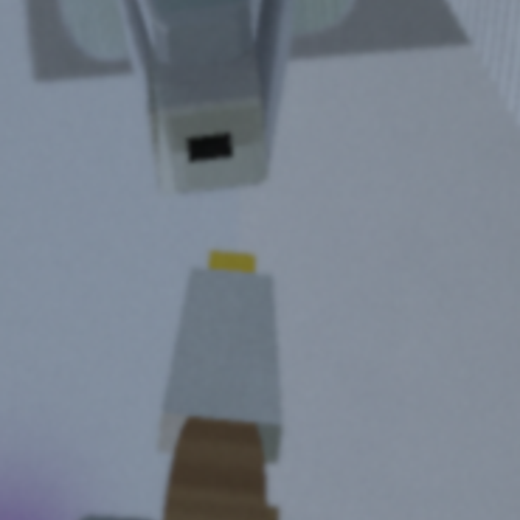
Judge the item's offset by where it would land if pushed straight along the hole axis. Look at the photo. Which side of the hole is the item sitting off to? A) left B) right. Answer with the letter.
B
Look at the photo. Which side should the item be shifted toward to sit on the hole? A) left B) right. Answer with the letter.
A
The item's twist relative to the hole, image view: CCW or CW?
CW
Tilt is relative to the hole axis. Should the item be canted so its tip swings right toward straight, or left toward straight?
Left
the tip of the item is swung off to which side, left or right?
right
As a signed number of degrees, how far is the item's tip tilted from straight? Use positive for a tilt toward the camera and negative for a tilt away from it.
-3°
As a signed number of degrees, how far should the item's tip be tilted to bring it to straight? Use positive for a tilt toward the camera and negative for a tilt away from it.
+3°
